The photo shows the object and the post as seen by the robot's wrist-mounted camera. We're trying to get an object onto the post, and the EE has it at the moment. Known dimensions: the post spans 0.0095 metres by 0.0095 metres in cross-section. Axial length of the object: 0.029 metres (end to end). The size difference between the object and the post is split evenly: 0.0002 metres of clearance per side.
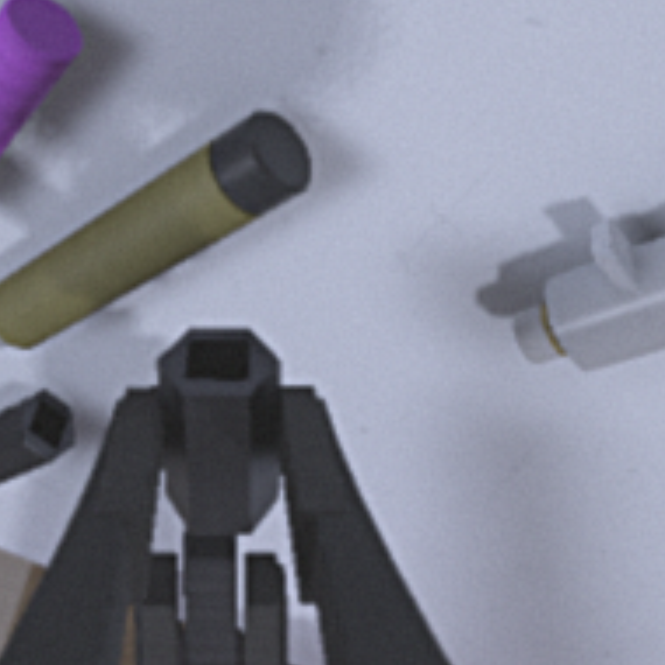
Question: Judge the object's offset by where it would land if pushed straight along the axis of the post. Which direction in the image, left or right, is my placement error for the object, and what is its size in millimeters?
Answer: Right, 2.2 mm
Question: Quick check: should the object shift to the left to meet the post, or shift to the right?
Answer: It should shift to the left.
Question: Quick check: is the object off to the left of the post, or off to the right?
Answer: It's off to the right.
